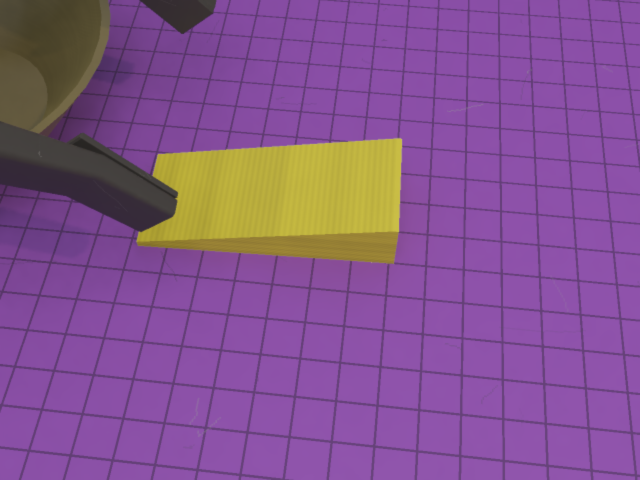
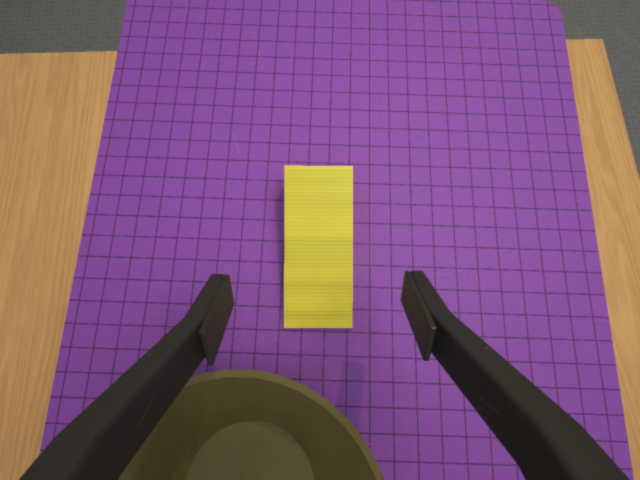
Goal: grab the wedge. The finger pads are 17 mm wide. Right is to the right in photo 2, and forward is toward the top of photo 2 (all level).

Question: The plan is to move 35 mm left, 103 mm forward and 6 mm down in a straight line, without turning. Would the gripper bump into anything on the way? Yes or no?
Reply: No
